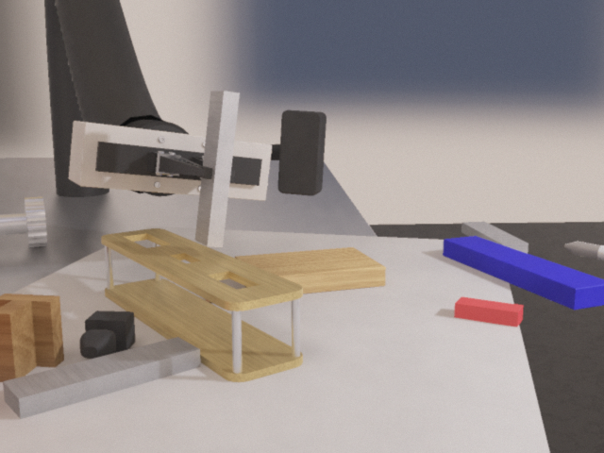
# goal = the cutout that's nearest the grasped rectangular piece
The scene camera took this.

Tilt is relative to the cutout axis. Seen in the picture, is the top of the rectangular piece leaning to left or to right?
right
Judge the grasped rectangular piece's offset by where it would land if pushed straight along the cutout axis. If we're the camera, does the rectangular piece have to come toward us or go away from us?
toward us
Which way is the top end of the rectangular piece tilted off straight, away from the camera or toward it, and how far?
Away from the camera, 4 degrees
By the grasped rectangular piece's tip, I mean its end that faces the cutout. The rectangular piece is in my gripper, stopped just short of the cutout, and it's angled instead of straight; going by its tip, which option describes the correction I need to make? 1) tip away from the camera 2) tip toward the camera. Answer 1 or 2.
1
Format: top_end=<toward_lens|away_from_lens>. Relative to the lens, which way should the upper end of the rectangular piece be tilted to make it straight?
top_end=toward_lens
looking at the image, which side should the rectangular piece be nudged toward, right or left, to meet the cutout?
left
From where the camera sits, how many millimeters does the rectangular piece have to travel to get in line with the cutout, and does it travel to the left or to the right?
15.2 mm, to the left
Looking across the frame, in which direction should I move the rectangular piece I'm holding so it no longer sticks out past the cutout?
To the left.
